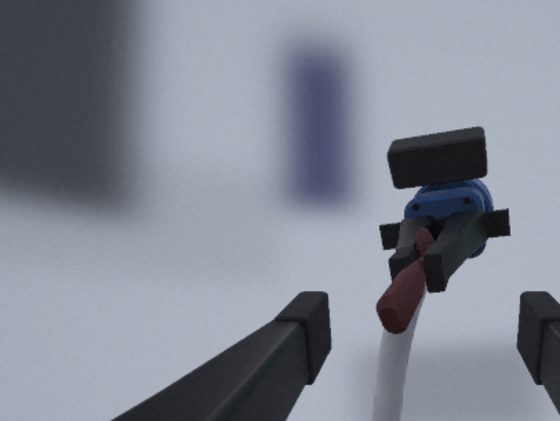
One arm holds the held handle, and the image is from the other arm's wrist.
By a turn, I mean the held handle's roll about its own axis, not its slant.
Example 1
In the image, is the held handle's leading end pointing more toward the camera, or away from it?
Toward

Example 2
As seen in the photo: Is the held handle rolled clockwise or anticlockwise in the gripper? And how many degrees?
Anticlockwise, 13 degrees

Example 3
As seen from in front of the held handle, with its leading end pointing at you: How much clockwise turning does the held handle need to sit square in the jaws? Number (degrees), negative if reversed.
13

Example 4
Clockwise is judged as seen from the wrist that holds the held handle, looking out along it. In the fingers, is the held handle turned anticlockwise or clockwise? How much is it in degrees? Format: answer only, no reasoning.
Clockwise, 13 degrees

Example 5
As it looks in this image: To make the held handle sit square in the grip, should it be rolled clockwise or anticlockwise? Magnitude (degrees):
Clockwise, 13 degrees
